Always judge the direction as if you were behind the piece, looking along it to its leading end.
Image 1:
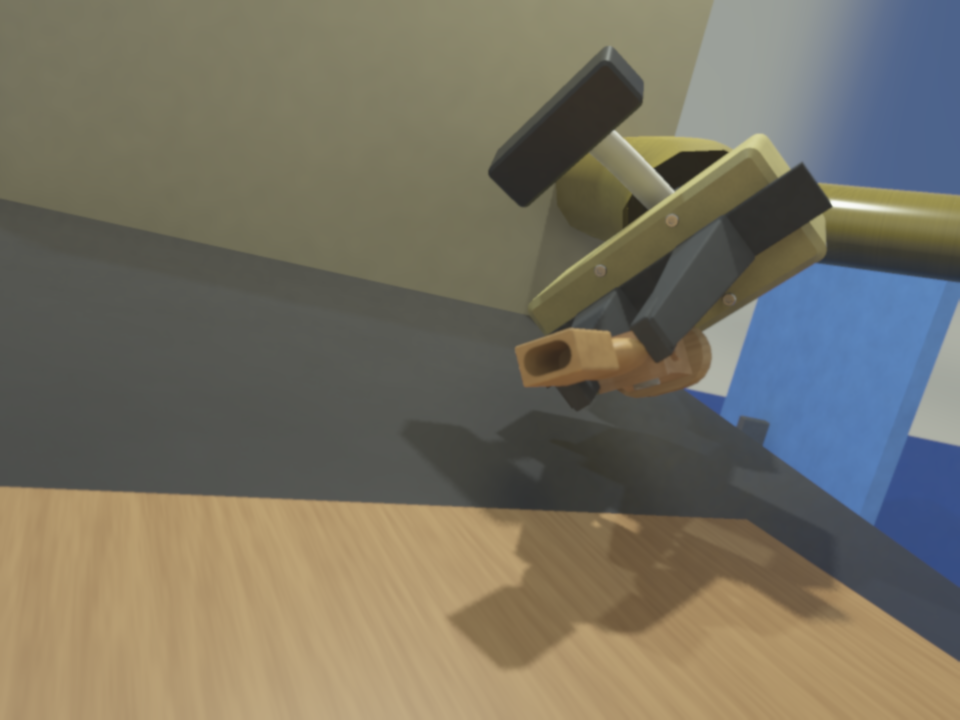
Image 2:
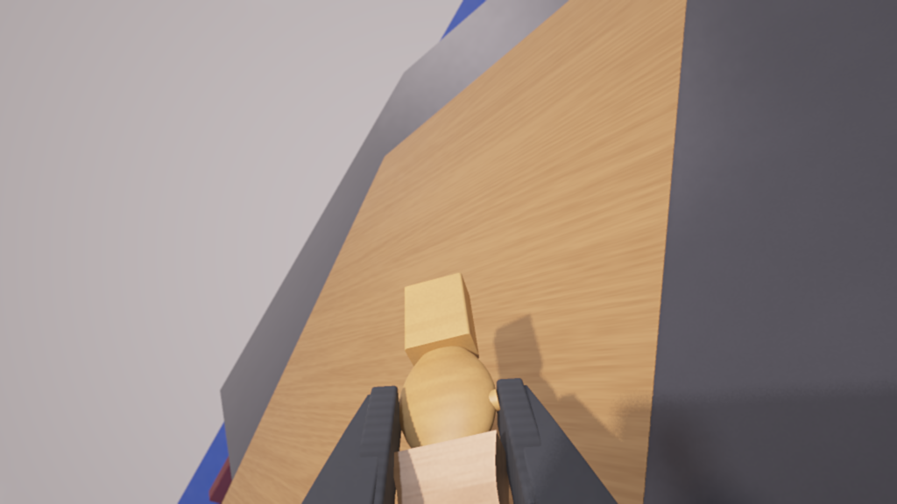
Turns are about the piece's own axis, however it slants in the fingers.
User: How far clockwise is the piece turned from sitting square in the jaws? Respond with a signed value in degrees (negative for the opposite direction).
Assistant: -14.2
